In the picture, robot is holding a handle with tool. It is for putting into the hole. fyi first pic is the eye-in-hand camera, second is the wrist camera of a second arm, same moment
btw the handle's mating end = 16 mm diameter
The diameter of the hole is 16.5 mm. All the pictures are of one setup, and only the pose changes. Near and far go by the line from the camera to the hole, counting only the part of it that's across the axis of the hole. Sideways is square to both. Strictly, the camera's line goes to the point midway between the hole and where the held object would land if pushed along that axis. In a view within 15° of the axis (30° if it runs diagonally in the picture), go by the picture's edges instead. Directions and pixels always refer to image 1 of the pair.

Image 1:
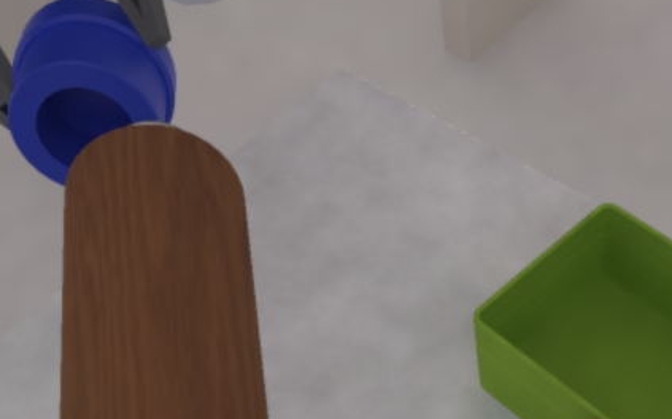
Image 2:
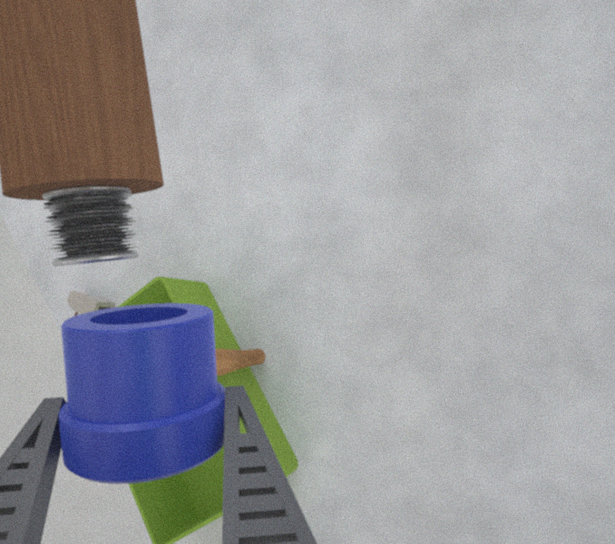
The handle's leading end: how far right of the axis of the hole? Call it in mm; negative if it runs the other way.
+11.6

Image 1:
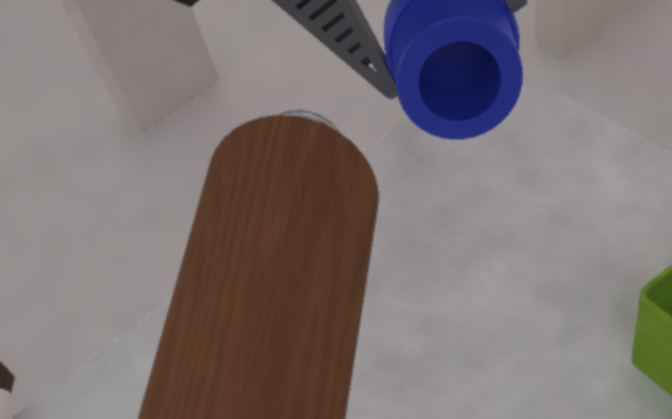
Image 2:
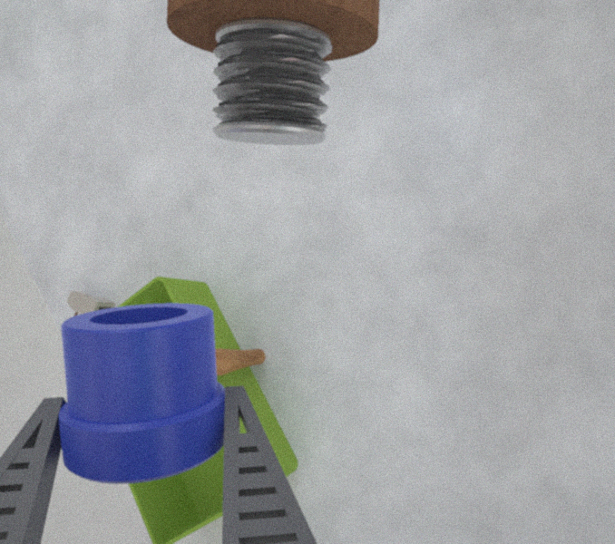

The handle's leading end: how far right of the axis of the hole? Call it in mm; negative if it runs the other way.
-30.0

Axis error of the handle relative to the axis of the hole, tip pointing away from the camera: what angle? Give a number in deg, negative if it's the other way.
0

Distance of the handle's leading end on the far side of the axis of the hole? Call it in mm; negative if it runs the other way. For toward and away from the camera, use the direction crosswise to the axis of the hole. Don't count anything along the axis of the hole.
-3.1

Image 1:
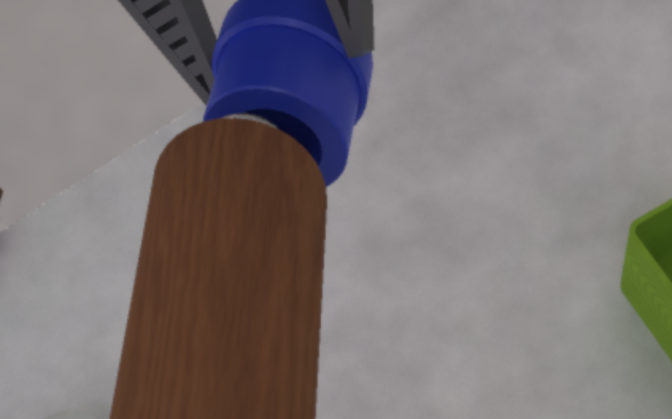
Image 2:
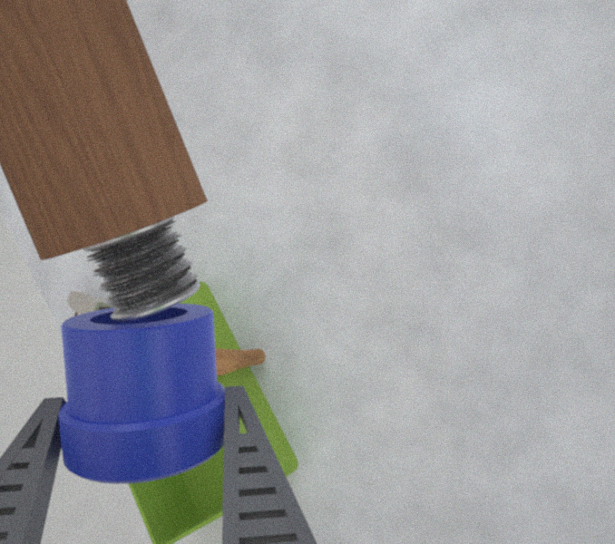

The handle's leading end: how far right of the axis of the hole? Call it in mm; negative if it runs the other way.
-4.3

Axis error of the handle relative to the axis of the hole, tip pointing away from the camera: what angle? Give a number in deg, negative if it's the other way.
+17
